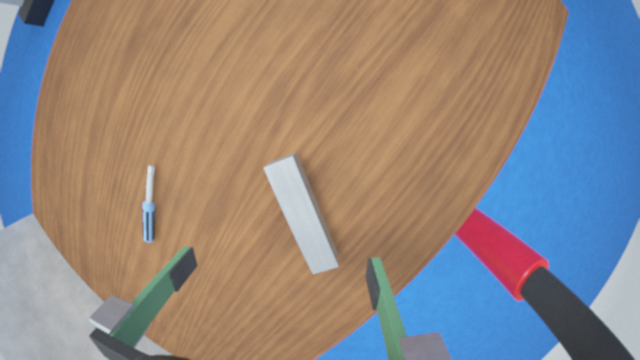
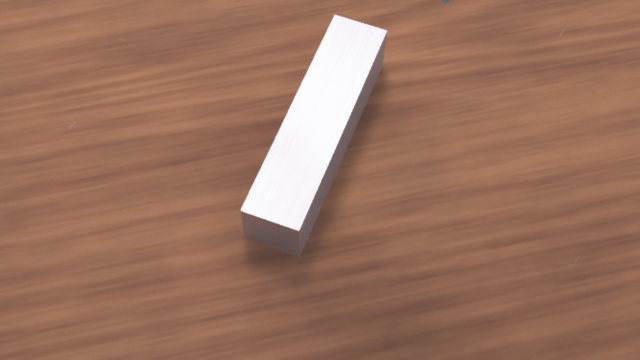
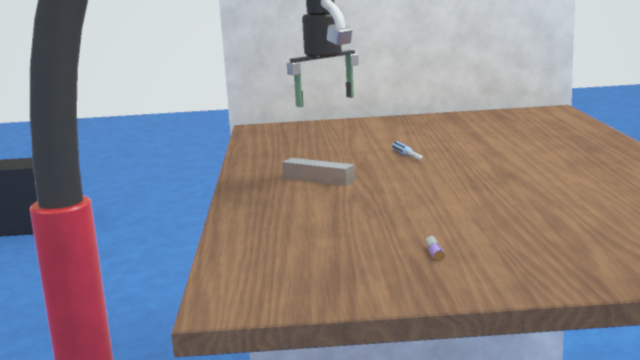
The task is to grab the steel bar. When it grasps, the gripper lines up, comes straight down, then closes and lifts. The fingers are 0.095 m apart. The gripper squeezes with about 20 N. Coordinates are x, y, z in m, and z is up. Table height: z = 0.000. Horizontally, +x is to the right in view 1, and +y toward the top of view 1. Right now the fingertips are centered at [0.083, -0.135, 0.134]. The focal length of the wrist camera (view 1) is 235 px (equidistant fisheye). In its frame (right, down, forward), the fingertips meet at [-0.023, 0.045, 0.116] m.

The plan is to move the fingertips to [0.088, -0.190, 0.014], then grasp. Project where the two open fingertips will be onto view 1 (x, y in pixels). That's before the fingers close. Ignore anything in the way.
[262, 240] and [349, 243]

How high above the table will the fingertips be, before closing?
0.014 m

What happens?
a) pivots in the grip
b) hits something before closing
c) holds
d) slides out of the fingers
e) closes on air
a
